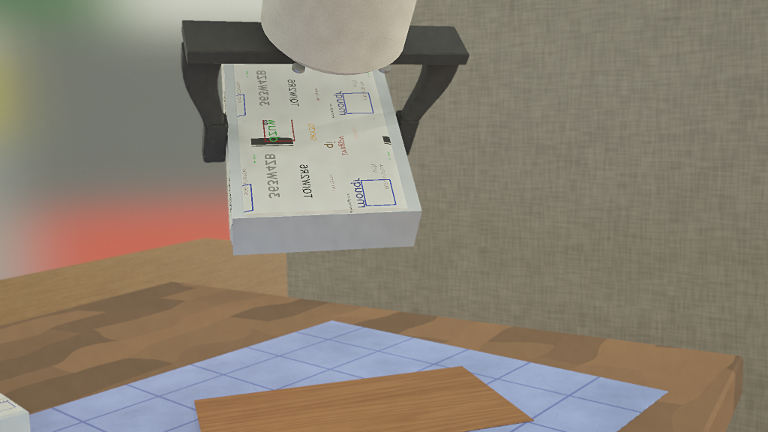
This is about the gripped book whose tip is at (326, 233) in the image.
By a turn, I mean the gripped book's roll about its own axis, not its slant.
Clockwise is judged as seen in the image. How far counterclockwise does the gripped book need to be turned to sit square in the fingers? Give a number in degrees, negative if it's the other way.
-4.9
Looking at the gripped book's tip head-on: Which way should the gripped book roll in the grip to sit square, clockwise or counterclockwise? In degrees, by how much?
clockwise, 4.9 deg
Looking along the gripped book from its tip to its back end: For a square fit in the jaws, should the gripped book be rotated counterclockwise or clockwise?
clockwise
